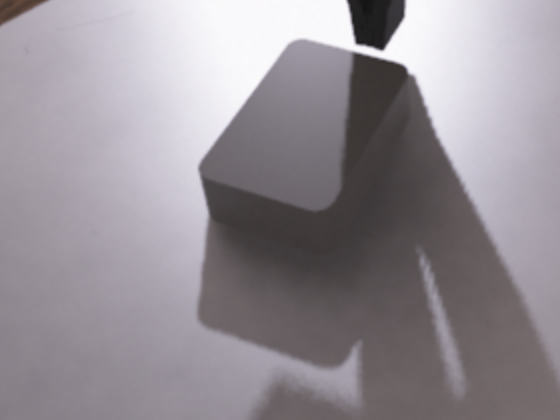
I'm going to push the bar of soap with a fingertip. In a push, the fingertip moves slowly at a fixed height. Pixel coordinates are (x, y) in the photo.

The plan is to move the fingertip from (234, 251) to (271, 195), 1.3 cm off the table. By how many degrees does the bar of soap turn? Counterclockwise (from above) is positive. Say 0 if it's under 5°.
0
